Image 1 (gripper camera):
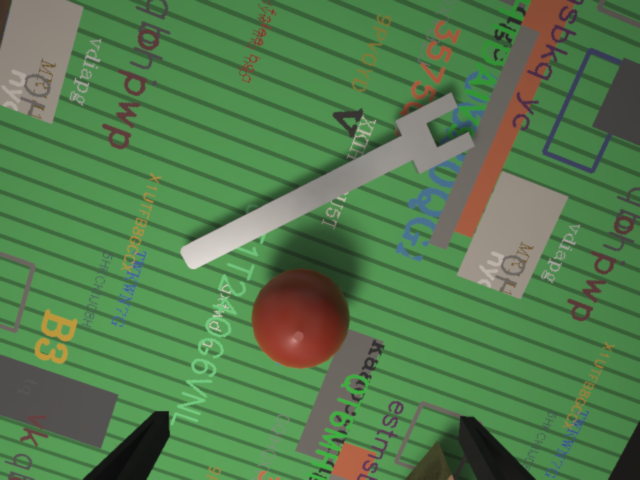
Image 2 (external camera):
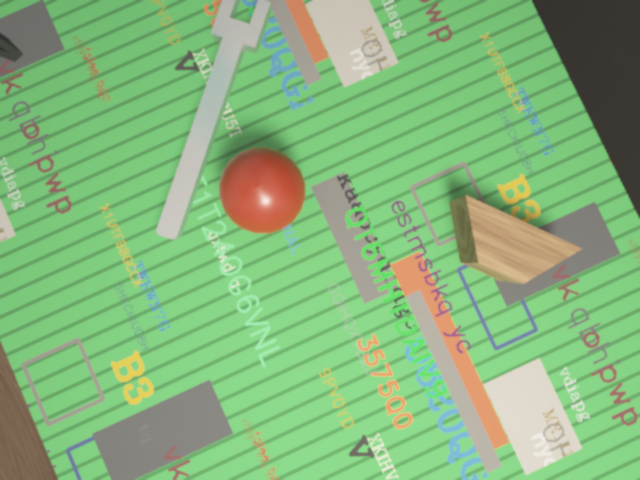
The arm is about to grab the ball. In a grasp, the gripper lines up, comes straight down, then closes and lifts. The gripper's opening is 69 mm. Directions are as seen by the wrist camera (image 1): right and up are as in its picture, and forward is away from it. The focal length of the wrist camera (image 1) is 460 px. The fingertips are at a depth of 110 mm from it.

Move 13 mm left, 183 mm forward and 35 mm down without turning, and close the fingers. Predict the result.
It slips out as the fingers close.

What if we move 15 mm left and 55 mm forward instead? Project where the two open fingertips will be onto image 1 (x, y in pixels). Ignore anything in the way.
[177, 362] and [370, 365]

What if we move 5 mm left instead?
[148, 423] and [437, 428]

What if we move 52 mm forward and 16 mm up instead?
[217, 318] and [414, 321]

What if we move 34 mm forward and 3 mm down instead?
[205, 388] and [426, 392]
